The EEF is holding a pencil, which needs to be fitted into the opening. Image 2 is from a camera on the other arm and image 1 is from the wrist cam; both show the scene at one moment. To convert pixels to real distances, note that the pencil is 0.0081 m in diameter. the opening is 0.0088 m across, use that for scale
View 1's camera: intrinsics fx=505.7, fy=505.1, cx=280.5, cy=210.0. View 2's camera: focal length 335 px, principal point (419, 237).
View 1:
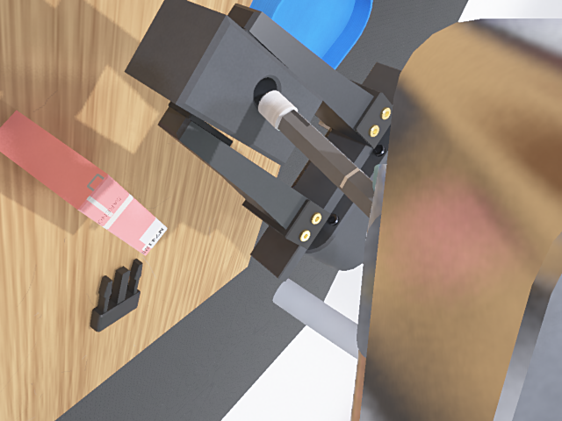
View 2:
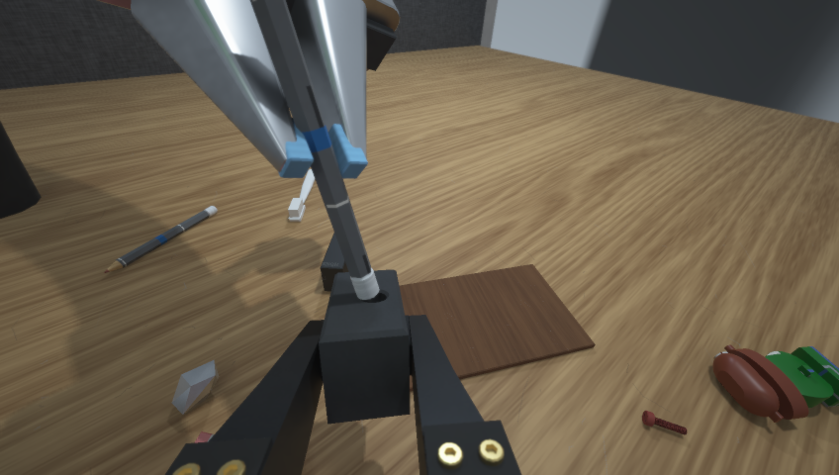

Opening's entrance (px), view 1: (267, 93)
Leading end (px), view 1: (267, 100)
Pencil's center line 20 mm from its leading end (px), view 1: (311, 142)
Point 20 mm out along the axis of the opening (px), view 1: (314, 116)
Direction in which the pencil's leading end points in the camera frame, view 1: [-0.61, -0.66, 0.44]
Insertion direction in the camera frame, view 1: [-0.64, -0.45, 0.62]
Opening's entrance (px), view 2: (374, 295)
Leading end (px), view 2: (368, 294)
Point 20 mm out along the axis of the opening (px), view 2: (371, 242)
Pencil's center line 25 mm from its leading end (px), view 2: (348, 233)
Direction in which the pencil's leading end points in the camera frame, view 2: [0.19, 0.85, 0.49]
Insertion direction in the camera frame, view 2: [0.01, 0.95, 0.30]
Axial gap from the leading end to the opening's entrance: 1 mm
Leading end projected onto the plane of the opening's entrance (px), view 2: (369, 296)
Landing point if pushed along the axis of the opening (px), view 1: (265, 99)

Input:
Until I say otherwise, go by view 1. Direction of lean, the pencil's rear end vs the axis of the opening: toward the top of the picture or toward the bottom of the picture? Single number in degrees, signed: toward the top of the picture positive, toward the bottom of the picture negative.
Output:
-13

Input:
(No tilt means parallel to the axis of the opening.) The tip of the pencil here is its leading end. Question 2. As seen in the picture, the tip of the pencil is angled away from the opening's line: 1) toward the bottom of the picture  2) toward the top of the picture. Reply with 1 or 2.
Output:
2

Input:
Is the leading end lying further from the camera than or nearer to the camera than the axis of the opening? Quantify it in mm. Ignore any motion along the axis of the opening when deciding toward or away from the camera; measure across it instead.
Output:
0 mm

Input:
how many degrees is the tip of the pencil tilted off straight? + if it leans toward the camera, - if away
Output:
+9°
